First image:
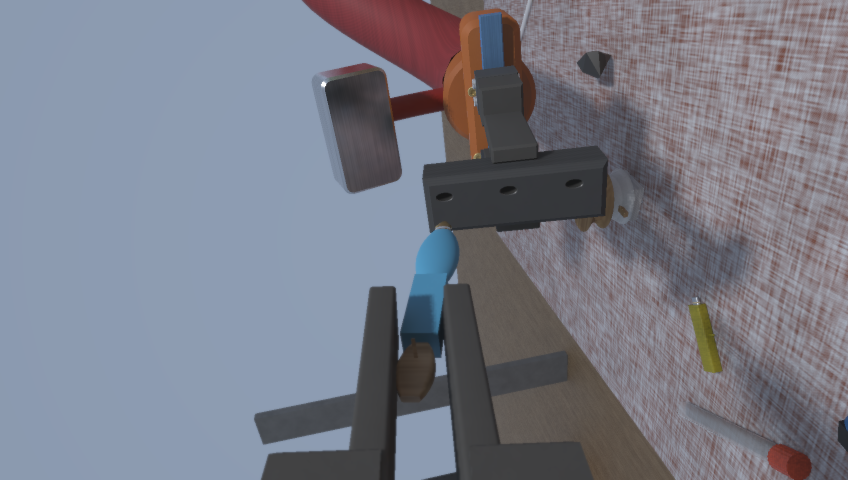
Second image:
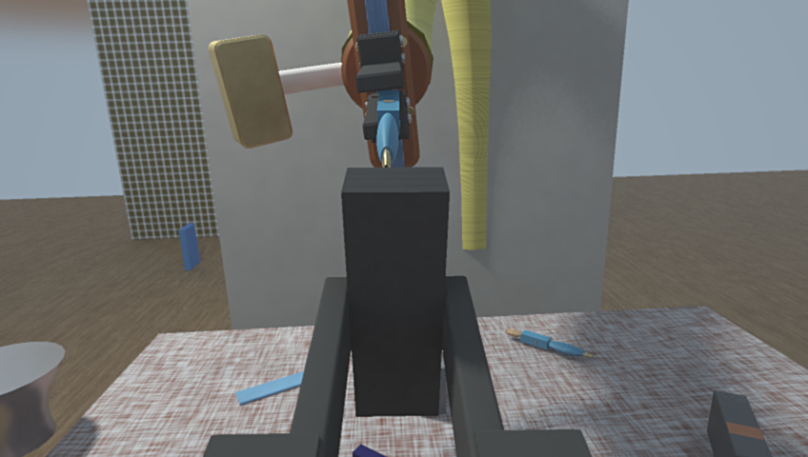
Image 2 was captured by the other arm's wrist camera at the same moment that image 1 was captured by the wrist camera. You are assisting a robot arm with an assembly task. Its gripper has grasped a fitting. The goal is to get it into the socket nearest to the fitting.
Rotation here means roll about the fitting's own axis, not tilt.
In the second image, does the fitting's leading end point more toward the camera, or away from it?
toward

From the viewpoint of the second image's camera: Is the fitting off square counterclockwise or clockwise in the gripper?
clockwise
